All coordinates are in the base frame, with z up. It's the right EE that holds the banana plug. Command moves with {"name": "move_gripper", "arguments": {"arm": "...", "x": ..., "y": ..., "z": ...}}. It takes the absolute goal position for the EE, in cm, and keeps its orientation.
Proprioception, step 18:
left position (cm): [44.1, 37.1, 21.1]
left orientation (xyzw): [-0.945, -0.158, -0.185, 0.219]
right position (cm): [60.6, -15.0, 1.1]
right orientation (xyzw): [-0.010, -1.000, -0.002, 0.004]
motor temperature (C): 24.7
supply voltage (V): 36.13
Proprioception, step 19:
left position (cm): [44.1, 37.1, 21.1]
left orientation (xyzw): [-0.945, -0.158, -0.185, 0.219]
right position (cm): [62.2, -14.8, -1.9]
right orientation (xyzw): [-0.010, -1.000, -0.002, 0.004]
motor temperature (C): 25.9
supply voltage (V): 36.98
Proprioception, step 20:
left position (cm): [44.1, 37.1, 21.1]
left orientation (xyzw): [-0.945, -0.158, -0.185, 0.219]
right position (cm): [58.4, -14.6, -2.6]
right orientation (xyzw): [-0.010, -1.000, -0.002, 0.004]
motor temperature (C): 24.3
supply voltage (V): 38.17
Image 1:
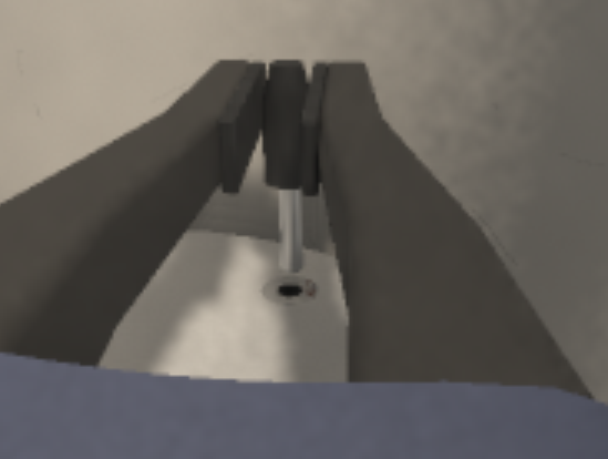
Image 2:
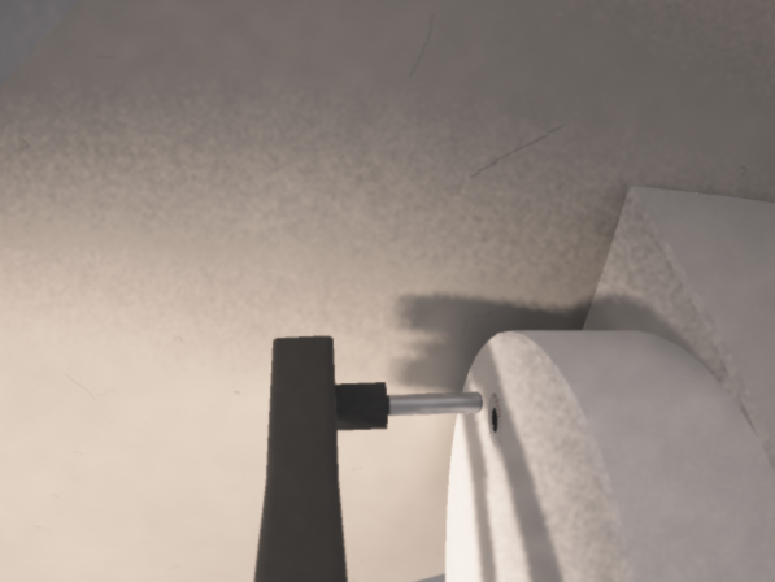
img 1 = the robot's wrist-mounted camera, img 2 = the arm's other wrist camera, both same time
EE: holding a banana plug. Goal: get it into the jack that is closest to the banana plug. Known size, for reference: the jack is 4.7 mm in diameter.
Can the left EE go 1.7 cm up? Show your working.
Now at [44.1, 37.1, 21.1]
Move by [0.0, 0.0, 1.7]
x: 44.1 + 0.0 = 44.1
y: 37.1 + 0.0 = 37.1
z: 21.1 + 1.7 = 22.8
=> {"name": "move_gripper", "arguments": {"arm": "left", "x": 44.1, "y": 37.1, "z": 22.8}}
